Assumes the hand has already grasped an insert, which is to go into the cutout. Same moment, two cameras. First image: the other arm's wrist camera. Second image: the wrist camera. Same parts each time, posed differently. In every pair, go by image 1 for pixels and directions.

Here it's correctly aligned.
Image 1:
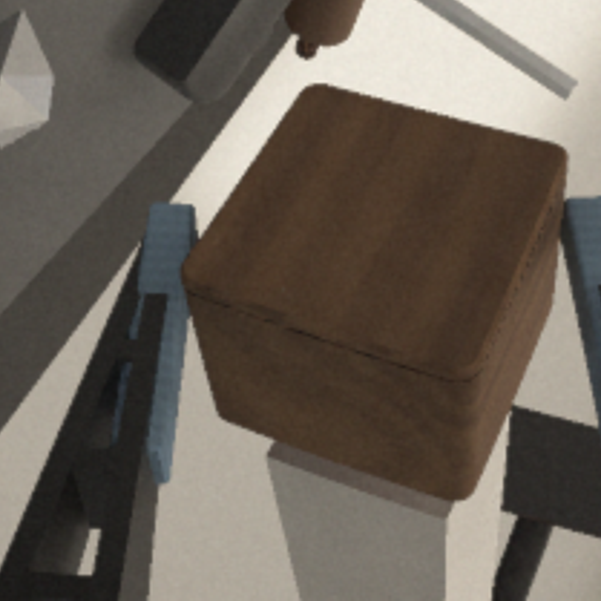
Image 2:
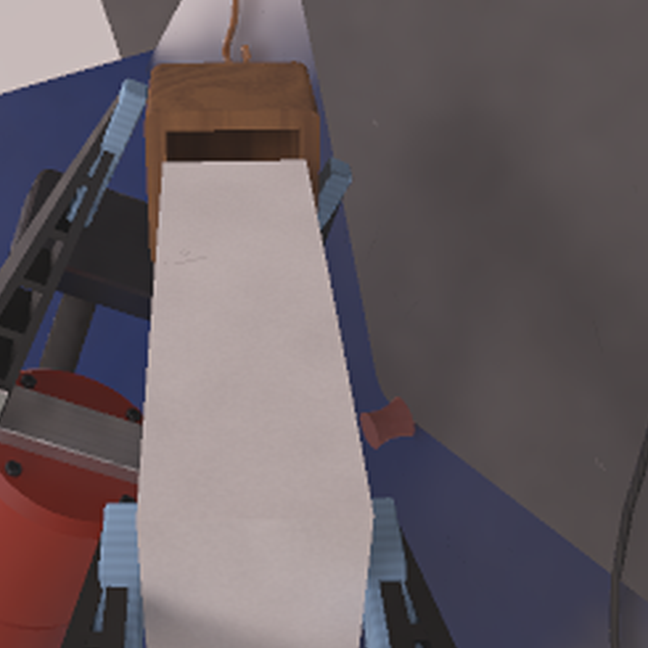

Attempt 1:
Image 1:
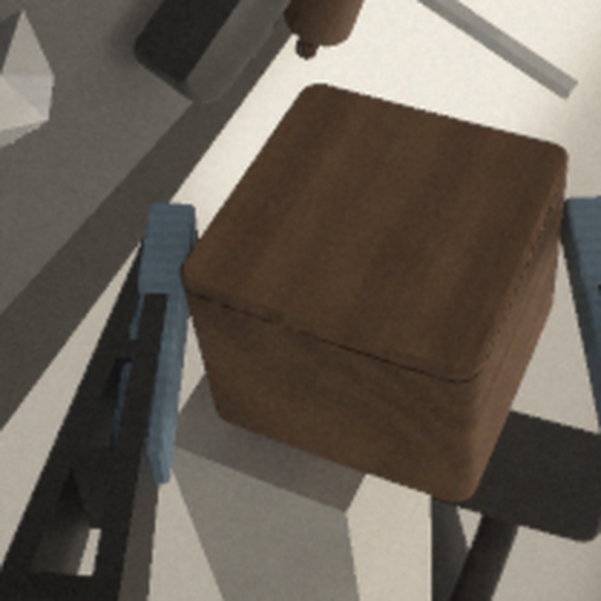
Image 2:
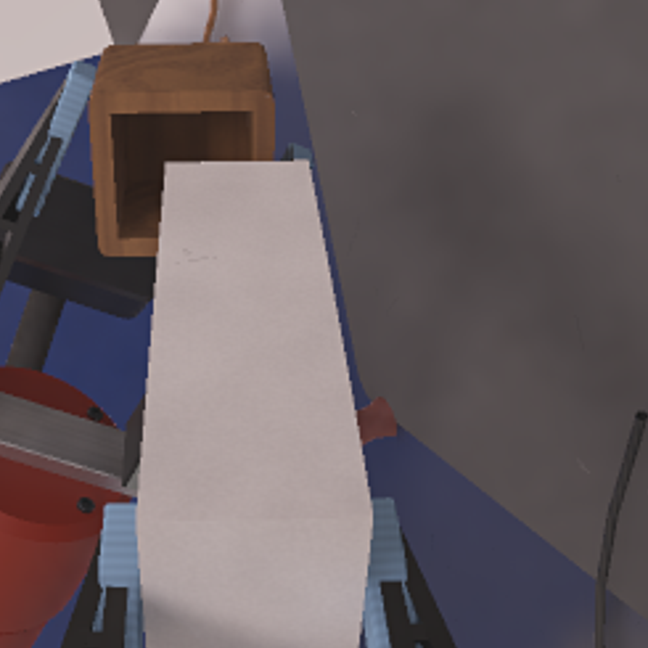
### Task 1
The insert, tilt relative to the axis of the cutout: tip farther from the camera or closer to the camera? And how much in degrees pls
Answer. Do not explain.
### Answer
0 degrees

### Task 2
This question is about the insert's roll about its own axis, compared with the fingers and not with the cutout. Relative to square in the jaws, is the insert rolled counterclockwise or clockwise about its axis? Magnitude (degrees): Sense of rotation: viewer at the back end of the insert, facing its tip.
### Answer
0 degrees

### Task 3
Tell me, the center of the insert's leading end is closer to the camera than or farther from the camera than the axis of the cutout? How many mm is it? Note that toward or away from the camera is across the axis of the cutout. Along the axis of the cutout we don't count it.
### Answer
1.8 mm closer

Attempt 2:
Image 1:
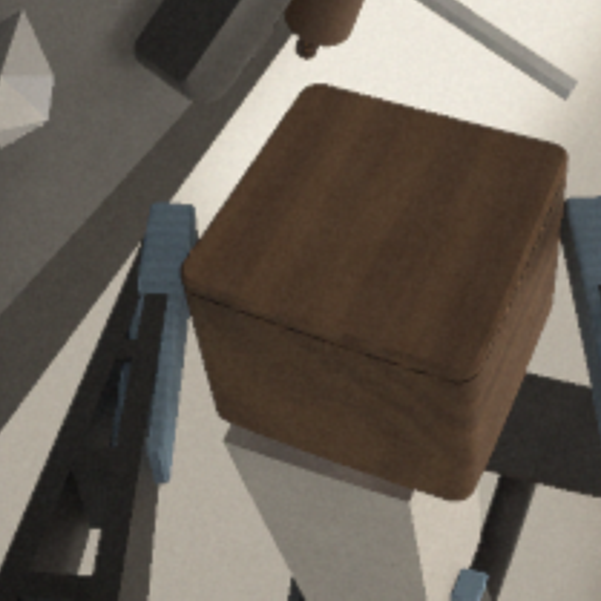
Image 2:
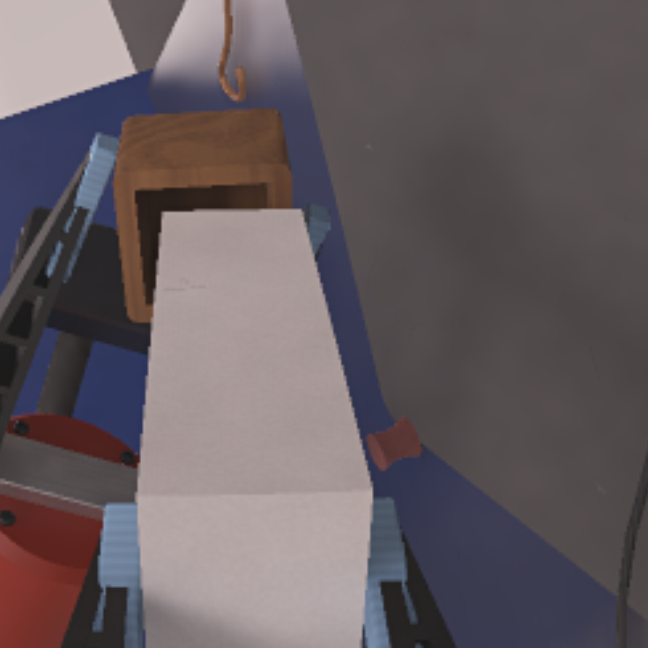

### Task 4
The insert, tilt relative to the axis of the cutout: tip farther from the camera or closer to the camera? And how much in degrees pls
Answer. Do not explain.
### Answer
7 degrees closer

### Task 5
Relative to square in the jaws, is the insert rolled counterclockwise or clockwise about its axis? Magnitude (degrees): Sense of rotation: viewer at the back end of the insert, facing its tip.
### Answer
0 degrees

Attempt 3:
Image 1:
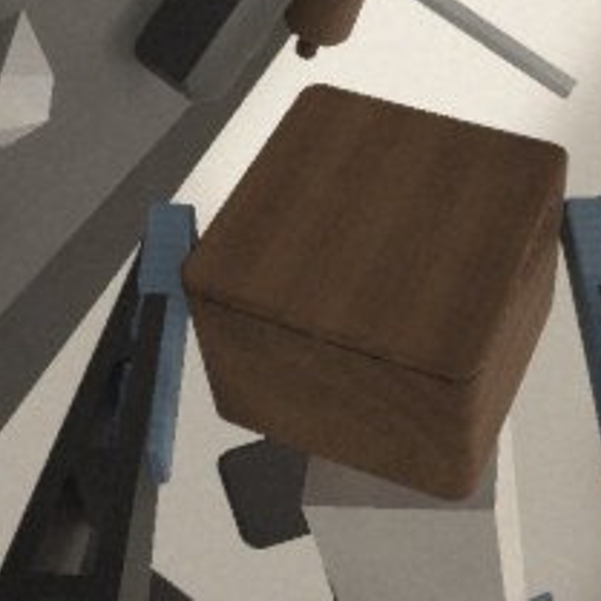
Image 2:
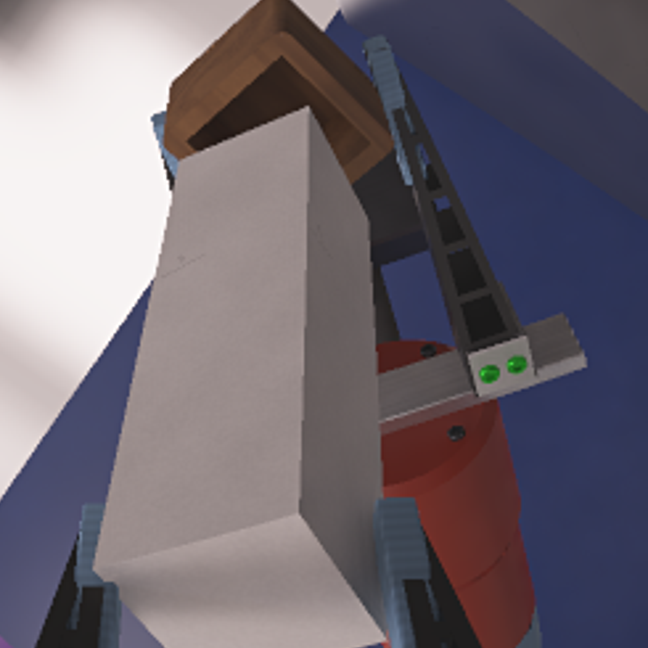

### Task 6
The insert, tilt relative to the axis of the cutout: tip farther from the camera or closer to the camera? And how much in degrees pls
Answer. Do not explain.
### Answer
3 degrees farther

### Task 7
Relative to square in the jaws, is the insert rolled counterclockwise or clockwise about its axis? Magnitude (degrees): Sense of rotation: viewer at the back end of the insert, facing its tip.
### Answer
27 degrees counterclockwise

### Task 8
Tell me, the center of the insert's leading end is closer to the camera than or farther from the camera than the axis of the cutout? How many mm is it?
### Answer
0.5 mm closer

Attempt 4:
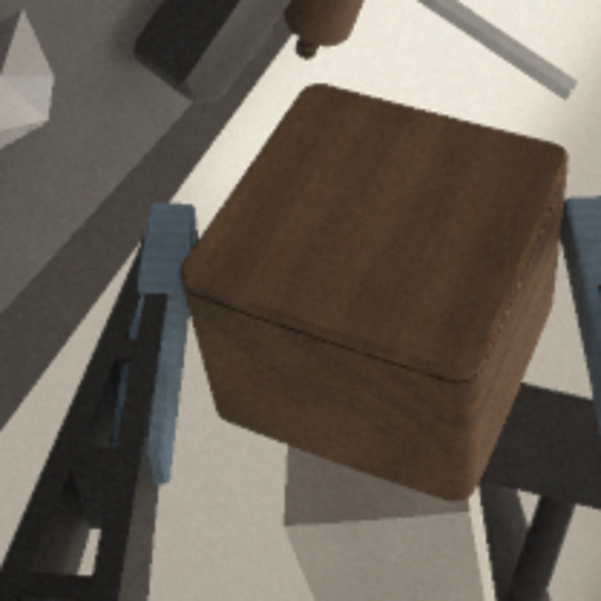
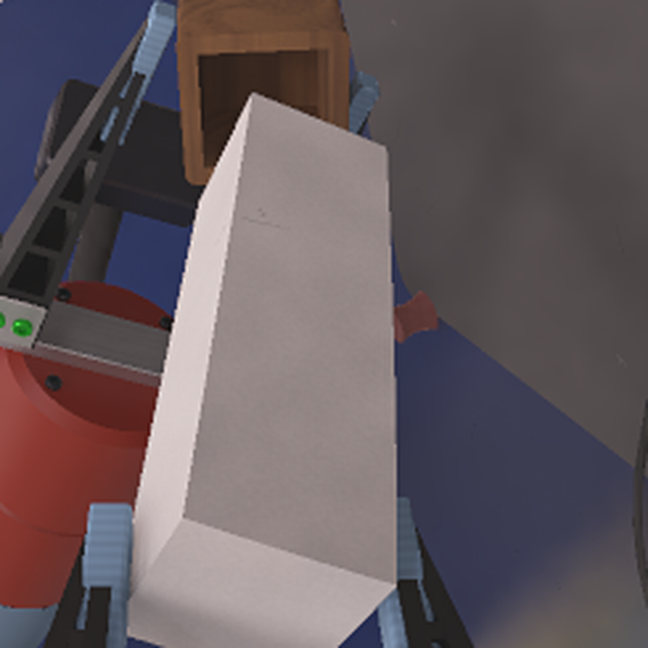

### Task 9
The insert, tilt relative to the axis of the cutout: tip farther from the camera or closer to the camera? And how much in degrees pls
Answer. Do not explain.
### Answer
5 degrees farther

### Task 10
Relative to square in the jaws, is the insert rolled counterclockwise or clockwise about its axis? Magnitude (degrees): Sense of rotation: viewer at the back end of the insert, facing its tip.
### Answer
22 degrees clockwise

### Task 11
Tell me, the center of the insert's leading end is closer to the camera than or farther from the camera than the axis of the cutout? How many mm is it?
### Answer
1.8 mm farther

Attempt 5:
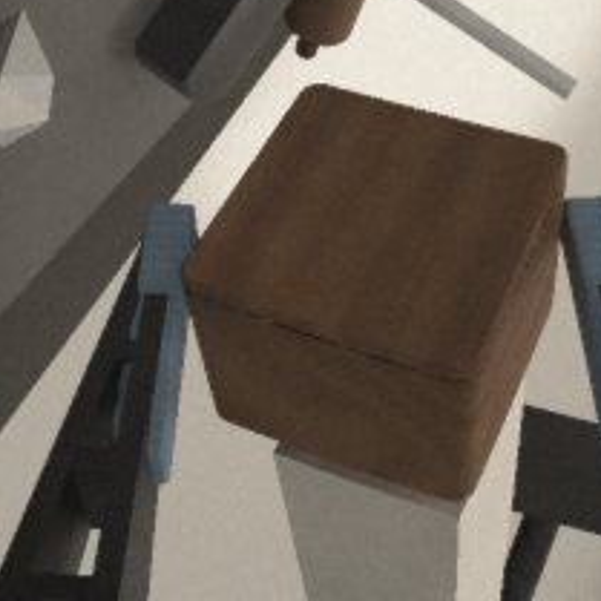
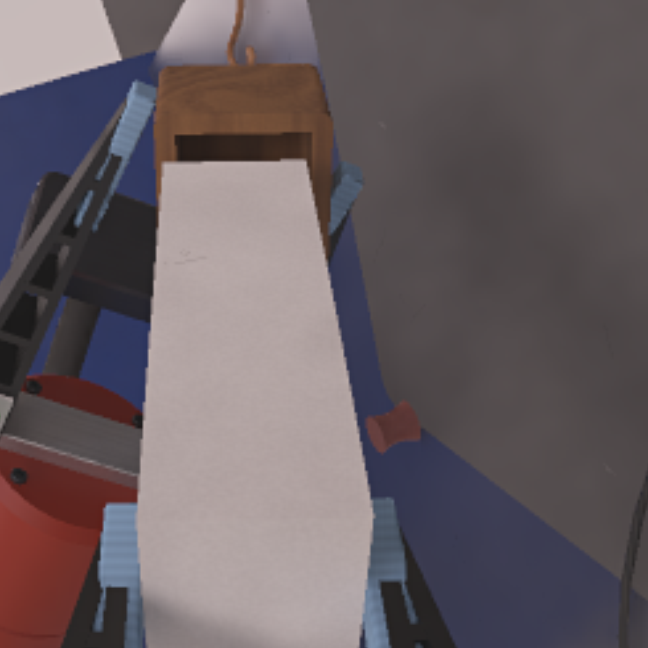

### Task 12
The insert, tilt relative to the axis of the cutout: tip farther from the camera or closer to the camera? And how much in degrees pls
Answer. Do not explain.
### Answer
0 degrees

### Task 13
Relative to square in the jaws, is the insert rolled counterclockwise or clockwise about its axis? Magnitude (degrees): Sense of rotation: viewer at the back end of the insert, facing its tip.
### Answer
0 degrees

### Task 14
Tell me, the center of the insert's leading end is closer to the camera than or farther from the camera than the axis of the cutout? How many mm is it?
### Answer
1.8 mm closer
